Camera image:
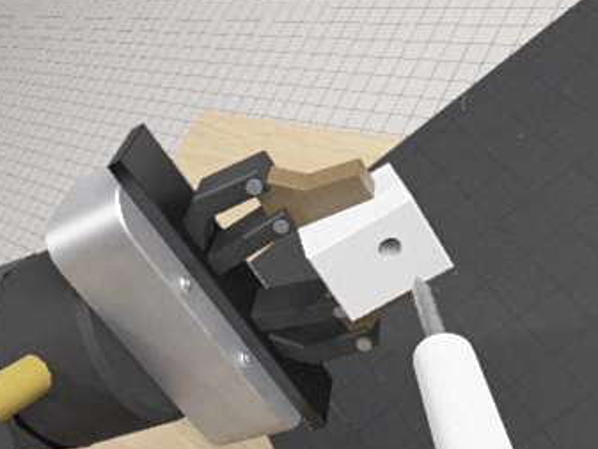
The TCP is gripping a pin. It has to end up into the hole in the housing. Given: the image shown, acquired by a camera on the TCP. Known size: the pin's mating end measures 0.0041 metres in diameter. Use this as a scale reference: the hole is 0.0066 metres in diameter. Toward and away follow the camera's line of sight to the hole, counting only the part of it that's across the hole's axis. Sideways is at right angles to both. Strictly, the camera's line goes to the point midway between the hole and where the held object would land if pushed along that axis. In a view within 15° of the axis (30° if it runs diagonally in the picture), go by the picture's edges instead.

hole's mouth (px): (390,248)
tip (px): (416,277)
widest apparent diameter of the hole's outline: 25 px
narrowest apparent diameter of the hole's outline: 21 px
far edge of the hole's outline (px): (395,257)
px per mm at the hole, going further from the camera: 3.1
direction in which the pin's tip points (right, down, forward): [0.11, -0.42, 0.90]
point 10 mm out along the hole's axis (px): (399,266)
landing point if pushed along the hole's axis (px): (392,233)
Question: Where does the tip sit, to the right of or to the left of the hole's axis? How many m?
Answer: 0.0023 m right
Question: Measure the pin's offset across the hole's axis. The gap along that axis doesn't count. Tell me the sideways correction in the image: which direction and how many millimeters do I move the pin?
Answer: Left, 2.3 mm
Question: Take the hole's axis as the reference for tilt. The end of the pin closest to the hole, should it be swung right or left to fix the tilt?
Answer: It should be swung left.
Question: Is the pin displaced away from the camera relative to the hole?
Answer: No
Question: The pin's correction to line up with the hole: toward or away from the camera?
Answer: Away
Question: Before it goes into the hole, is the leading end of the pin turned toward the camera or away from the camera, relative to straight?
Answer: away
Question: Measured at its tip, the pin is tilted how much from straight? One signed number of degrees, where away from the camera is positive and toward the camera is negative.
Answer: +4.2°
